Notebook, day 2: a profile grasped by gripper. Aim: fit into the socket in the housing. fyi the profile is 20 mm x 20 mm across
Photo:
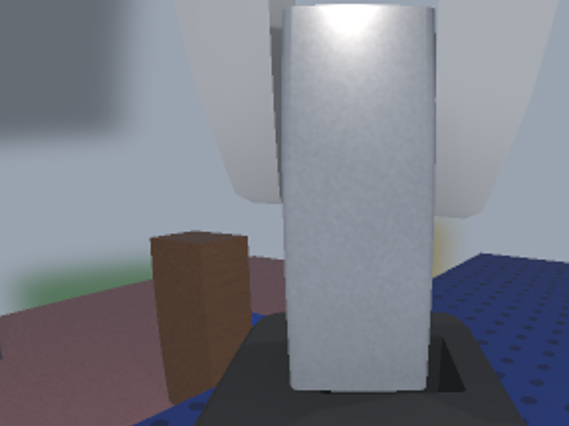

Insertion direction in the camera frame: [0.00, 0.97, 0.24]
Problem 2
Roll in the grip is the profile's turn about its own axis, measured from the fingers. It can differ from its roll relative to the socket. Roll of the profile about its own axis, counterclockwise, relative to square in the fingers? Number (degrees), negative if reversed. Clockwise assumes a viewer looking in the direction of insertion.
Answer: 11
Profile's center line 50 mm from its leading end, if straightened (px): [358, 42]
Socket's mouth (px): [389, 361]
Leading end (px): [358, 361]
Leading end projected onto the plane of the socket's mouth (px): [358, 362]
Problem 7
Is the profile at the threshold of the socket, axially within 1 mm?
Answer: Yes
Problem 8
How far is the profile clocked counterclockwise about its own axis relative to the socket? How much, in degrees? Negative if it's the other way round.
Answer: 0
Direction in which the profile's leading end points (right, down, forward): [0.00, 0.97, 0.23]
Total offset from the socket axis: 5.1 mm
